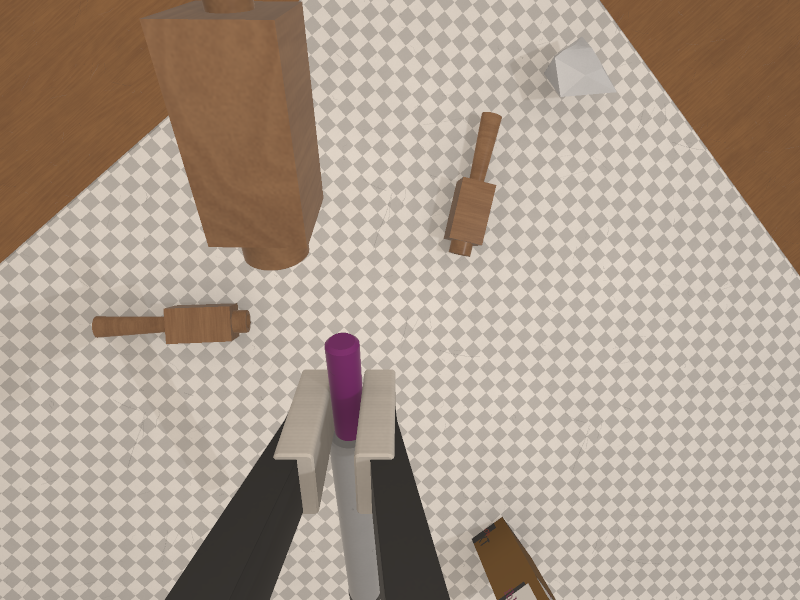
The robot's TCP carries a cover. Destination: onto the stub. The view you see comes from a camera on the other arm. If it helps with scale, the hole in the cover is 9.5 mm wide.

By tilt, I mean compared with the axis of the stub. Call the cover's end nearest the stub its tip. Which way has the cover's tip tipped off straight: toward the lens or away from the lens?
Away from the lens, by 4°.

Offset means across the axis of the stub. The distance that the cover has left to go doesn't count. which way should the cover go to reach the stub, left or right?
right

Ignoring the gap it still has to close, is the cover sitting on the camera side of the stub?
No
